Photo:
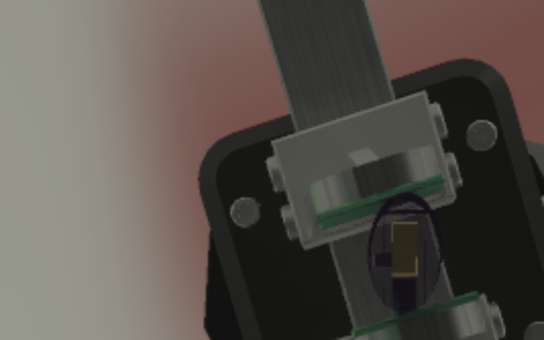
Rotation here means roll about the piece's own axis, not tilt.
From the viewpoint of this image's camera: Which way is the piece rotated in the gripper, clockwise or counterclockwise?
clockwise
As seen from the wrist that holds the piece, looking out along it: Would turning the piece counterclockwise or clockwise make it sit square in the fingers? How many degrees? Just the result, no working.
clockwise, 17°
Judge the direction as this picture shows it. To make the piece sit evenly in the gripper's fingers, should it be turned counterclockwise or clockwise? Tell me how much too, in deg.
counterclockwise, 17°
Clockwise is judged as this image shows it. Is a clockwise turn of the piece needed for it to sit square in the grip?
no
